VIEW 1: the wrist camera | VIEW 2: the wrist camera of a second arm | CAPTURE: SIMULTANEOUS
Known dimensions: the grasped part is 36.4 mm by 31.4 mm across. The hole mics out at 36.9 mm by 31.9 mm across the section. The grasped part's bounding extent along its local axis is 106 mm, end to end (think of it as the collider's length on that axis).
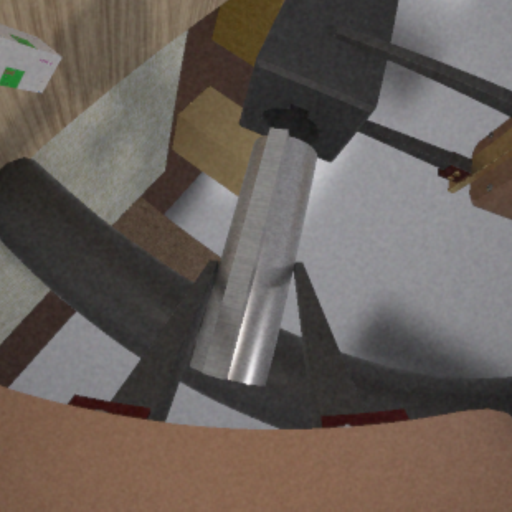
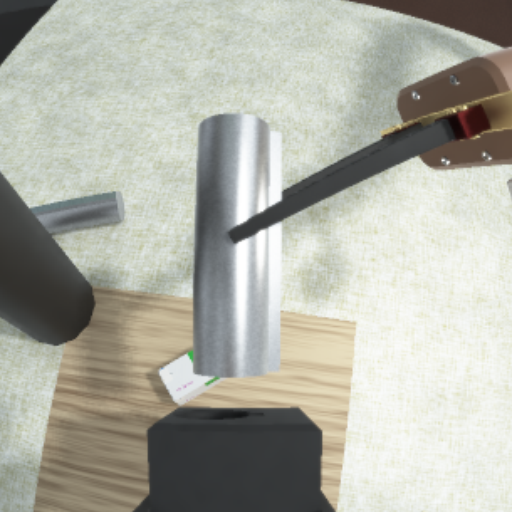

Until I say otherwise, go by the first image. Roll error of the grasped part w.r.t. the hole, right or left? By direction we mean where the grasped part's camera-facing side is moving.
Left
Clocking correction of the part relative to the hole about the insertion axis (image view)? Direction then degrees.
CW 21 deg
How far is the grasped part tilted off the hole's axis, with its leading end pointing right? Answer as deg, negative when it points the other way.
-6
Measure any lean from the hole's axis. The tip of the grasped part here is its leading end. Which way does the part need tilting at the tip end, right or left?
Right
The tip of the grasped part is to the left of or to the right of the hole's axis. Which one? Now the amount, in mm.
Right, 2.2 mm
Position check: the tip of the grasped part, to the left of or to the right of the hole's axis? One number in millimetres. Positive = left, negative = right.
-2.2
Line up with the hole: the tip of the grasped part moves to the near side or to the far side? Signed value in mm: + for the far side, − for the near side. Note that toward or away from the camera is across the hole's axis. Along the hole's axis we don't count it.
7.9
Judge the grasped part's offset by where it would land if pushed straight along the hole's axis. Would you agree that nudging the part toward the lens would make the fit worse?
Yes
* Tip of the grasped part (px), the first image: (285, 152)
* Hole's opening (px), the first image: (289, 128)
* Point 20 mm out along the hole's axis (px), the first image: (277, 161)
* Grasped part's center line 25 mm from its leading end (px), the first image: (273, 199)
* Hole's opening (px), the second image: (211, 413)
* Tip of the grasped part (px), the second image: (230, 372)
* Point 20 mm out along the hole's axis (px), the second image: (211, 366)
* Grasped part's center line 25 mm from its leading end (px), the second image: (230, 311)
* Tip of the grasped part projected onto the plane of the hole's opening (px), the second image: (230, 414)
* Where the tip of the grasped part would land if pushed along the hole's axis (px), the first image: (296, 122)
